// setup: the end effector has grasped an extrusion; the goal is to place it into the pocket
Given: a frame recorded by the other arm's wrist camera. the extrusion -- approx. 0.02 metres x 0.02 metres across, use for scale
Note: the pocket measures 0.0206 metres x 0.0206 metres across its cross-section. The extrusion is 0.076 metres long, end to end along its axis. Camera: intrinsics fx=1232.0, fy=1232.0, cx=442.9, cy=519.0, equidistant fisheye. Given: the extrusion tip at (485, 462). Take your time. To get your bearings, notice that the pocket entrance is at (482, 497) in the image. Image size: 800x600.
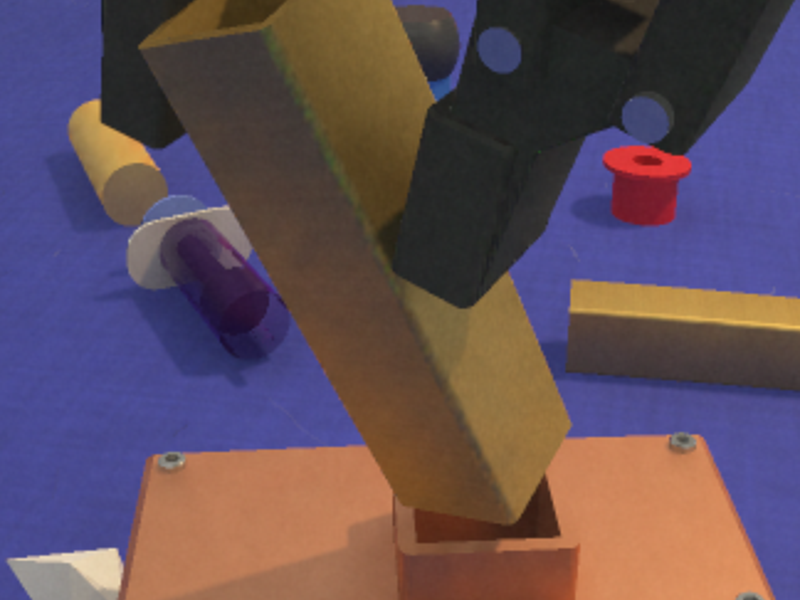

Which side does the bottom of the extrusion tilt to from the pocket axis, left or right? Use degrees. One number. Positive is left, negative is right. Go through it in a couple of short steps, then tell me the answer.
Bottom at (485, 462)
50 mm back along its center line: (345, 180)
If it were straight, that would be at (494, 125)
The difference has a component of 145.0 px left
At about 8.31 px/mm, that's 145.0 / 8.31 = 17.4 mm
Its upper end leans asin(17.4 / 50) = 20° that way, so its bottom points right
So: -20

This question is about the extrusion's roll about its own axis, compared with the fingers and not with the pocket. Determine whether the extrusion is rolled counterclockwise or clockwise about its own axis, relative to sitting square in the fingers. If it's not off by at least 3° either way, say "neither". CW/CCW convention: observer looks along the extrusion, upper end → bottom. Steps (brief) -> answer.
Across its bottom, its midline runs from (453, 515) to (515, 412)
Square in the fingers, that would run from (448, 514) to (520, 413)
So it's rolled about 5° counterclockwise
So: Counterclockwise

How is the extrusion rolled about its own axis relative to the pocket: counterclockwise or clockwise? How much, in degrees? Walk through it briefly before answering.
Across its bottom, its midline runs from (453, 515) to (515, 412)
Matched to the pocket, that would run from (494, 511) to (476, 417)
So it's rolled about 36° clockwise
So: 36° clockwise

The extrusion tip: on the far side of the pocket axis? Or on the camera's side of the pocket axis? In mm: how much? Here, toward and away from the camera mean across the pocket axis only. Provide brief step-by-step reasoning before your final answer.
Bottom at (485, 462), pocket at (482, 497)
Gap along the axis ≈ 7.6 mm
Pushed straight in, it lands at (483, 505)
Its miss has a component of 7.7 px towards the camera
Scale that way ≈ 3.97 px/mm
Offset = 7.7 / 3.97 = 1.9 mm
So: 1.9 mm to the camera's side

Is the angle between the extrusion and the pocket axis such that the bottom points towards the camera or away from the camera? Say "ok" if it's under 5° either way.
Away

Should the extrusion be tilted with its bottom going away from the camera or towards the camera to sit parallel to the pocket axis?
Towards

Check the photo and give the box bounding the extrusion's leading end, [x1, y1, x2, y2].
[396, 405, 574, 526]

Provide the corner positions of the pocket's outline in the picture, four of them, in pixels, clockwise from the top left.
(408, 461), (541, 456), (561, 537), (416, 543)

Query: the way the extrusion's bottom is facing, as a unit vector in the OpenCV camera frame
[0.35, 0.64, 0.69]

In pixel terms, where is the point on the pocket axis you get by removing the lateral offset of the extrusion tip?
(483, 455)

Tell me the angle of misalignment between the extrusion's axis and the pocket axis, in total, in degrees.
23
